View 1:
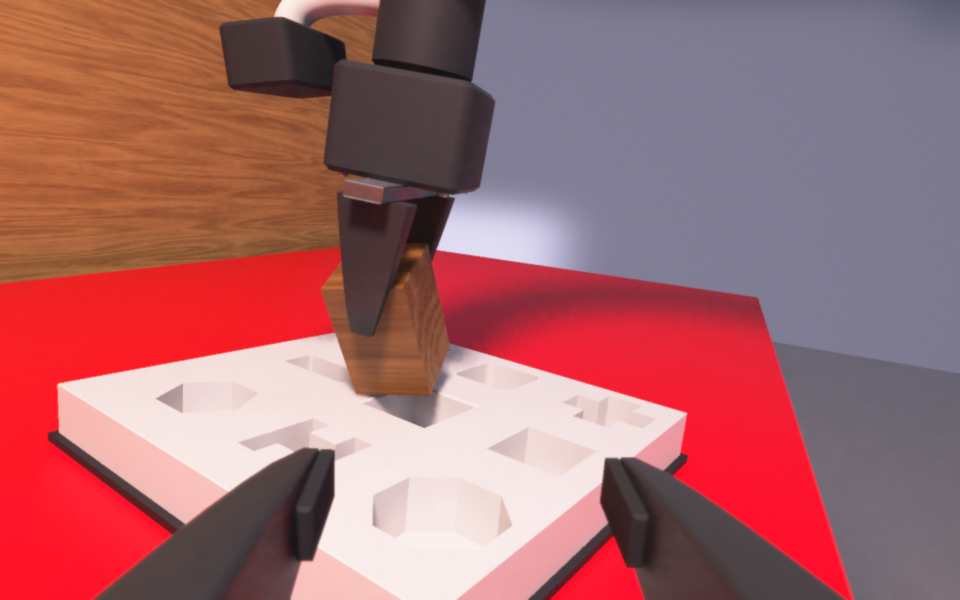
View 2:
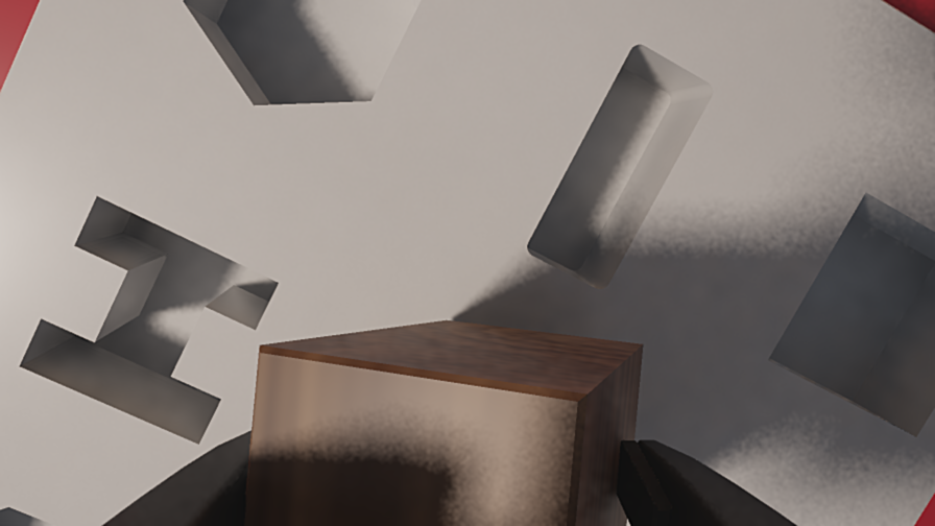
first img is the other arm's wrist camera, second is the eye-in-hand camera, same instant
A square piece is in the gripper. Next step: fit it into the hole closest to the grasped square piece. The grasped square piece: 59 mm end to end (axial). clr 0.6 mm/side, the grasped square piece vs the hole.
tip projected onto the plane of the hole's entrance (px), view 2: (522, 409)
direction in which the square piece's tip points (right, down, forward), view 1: [0.14, 0.83, 0.54]
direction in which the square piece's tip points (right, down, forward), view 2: [0.33, 0.03, 0.94]
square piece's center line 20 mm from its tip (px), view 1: (395, 336)
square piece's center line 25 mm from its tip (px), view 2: (490, 465)
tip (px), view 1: (404, 370)

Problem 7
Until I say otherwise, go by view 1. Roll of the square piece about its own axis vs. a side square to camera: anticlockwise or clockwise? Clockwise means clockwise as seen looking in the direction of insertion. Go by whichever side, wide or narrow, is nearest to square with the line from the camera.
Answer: clockwise

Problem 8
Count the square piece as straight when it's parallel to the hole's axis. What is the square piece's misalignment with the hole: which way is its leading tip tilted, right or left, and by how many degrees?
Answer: Right, 15 degrees

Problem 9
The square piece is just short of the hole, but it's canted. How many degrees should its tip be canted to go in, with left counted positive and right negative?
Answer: +15°
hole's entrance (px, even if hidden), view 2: (459, 465)
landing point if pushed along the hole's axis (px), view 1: (403, 391)
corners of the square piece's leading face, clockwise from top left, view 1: (382, 346), (448, 347), (429, 396), (358, 393)
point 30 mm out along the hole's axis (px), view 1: (425, 340)
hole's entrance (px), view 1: (419, 403)
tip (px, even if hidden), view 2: (531, 431)

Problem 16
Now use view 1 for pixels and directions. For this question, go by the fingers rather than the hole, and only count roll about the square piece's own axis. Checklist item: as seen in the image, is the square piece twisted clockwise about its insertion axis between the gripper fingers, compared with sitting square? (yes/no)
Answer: Yes

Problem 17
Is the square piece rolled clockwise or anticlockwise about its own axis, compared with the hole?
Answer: anticlockwise

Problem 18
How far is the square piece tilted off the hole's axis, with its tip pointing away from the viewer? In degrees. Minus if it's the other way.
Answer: 22

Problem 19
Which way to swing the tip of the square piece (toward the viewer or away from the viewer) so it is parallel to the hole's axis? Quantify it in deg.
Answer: 22 degrees toward
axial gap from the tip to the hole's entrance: 10.8 mm

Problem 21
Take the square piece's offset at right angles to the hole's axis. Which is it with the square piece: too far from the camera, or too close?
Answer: Too far from the camera, 14.4 mm.

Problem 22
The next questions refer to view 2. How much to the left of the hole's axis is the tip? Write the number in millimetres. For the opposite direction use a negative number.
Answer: -14.8

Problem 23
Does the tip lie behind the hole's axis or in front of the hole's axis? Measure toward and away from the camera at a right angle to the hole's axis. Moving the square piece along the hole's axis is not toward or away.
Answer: in front

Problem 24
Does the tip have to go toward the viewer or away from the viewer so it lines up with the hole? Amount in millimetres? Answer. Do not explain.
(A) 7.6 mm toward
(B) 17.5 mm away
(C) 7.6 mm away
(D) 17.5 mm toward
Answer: C
